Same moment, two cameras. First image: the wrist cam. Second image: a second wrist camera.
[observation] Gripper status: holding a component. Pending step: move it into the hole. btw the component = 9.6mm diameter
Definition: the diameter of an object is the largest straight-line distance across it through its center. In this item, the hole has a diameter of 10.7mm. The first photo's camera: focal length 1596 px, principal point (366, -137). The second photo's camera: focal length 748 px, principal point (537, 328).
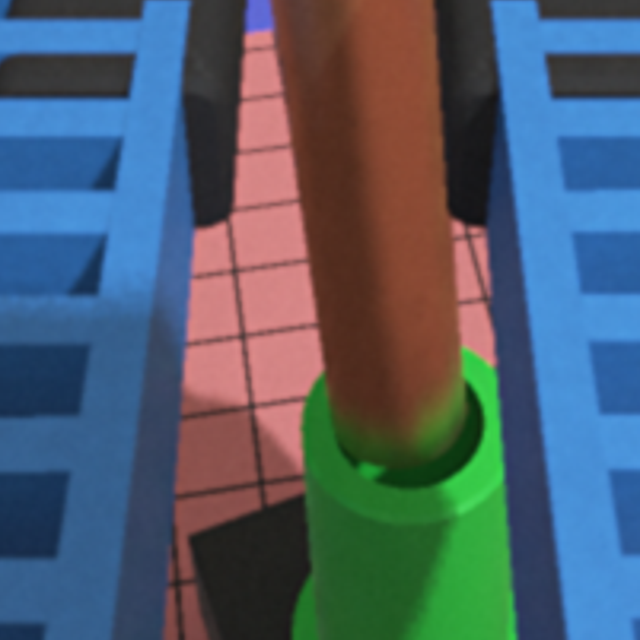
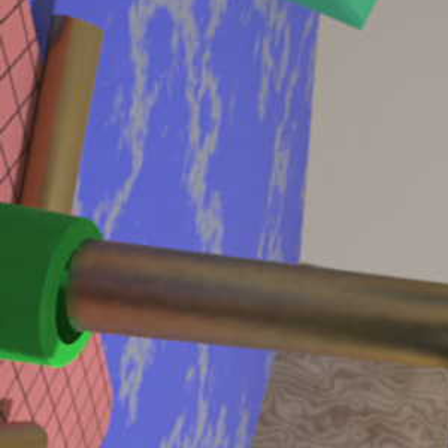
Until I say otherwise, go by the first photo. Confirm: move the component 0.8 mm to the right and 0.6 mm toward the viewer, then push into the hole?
No. Swing the component's back end 3 degrees to the right and 2 degrees toward the viewer, pivoting on its leading end. Then make that move, and guide it straight in.
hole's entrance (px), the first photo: (409, 420)
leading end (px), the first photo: (397, 409)
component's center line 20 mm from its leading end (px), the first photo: (376, 212)
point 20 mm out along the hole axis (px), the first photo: (406, 232)
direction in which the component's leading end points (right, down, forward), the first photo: [0.08, 0.82, 0.57]
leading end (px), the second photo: (85, 284)
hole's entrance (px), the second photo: (78, 293)
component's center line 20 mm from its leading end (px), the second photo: (289, 308)
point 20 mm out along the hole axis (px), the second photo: (281, 327)
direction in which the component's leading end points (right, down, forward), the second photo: [-0.97, -0.11, -0.22]
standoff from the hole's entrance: 0.5 mm
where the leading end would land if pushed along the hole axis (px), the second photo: (80, 283)
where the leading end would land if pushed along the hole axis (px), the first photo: (398, 413)
